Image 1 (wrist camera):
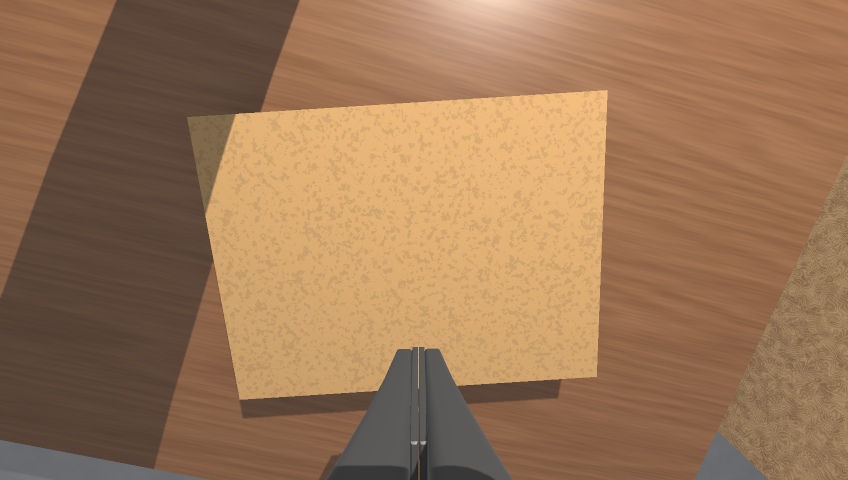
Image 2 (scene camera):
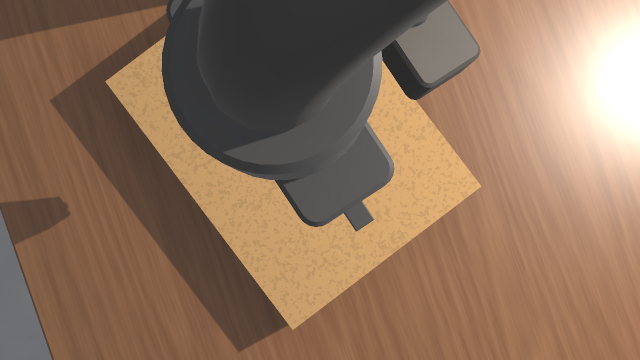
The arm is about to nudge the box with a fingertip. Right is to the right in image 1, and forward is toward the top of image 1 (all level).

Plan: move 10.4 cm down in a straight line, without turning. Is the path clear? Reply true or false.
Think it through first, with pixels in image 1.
Path of the gripper's tip: (418, 370) to (418, 263)
Height above the table: 15.9 cm to 5.6 cm
Nothing is in the way.
Answer: true
